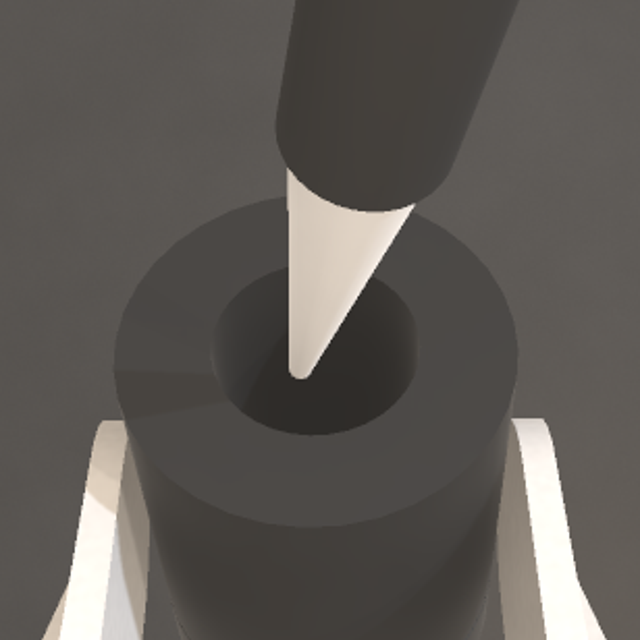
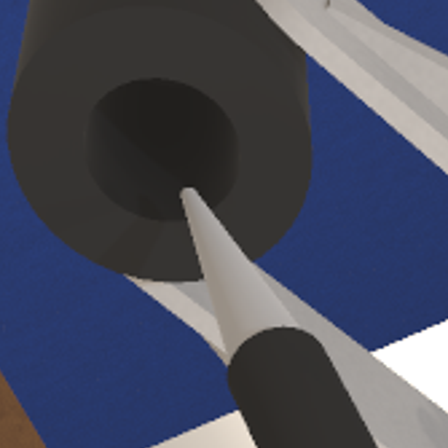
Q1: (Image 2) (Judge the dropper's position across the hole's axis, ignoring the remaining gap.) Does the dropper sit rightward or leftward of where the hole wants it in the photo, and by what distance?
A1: Rightward, 2.3 mm
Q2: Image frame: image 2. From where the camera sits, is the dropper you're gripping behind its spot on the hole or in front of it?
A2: Behind
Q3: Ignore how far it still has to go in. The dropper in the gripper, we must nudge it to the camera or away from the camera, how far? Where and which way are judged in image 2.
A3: To the camera, 2.5 mm.
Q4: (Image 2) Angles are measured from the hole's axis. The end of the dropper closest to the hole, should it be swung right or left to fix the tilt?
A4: It should be swung right.
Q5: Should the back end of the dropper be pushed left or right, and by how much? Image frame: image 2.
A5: Left, 15°
